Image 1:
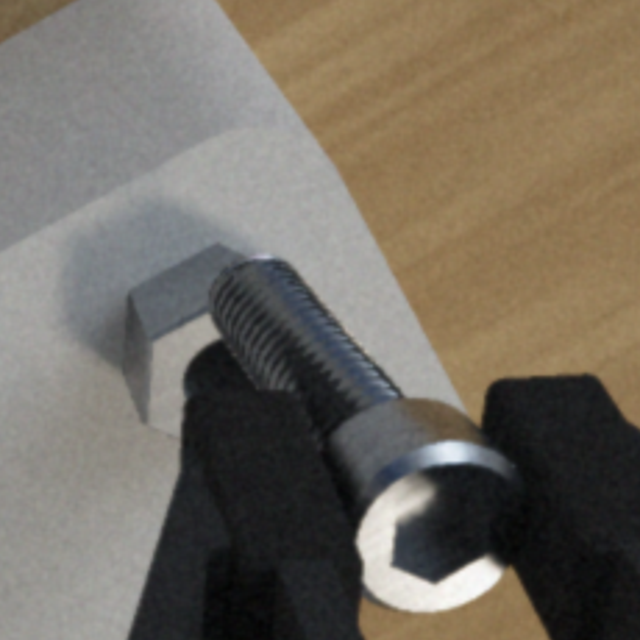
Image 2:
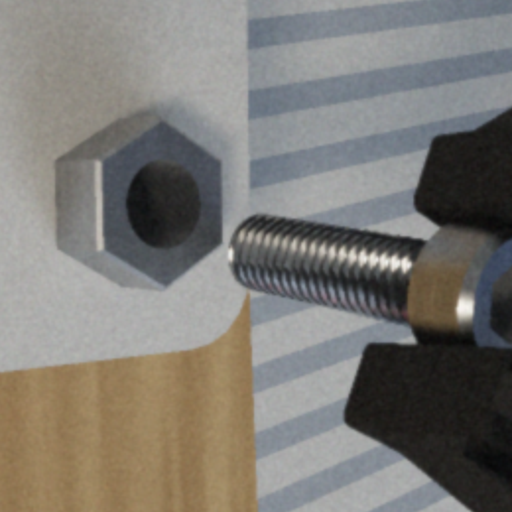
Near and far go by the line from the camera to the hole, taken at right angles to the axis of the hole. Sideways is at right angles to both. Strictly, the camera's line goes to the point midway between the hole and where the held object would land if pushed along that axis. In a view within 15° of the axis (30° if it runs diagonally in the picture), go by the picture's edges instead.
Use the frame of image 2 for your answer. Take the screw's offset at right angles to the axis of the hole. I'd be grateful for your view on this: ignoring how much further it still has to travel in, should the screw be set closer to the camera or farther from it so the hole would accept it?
closer

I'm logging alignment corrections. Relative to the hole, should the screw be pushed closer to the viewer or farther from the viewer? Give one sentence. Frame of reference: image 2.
It should be pushed closer to the viewer.

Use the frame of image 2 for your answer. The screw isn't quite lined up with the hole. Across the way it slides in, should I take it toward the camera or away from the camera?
toward

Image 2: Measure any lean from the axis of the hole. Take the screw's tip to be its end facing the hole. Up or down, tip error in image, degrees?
Up 5°

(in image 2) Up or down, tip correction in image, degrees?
Down 5°

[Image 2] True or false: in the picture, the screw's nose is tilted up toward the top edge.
True

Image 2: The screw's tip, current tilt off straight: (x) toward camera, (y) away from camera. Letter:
x

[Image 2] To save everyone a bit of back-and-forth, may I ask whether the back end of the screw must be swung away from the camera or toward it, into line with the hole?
Toward

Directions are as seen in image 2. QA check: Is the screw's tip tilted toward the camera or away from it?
The tip is tilted 2° toward the camera.

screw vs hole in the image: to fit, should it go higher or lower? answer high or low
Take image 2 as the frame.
high

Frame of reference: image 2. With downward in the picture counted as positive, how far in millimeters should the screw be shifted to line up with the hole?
-4 mm
